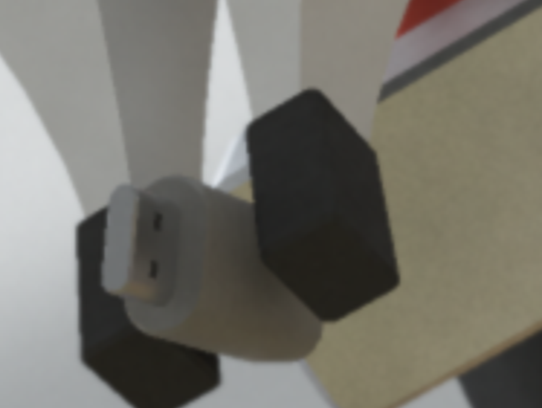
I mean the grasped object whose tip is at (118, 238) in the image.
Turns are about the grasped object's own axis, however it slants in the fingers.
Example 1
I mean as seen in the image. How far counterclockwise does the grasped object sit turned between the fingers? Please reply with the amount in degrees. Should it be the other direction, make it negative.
-28

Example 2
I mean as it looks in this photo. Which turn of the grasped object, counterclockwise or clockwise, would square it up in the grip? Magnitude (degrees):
Counterclockwise, 28 deg

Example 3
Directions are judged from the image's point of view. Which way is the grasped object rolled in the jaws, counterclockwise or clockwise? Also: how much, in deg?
Clockwise, 28 deg
